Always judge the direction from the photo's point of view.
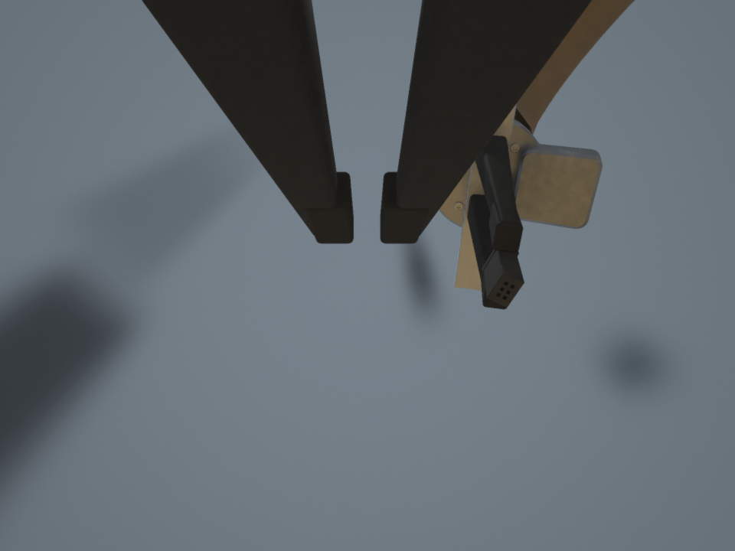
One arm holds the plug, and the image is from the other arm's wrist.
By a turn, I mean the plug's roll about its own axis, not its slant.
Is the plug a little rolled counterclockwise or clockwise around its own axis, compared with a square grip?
Clockwise
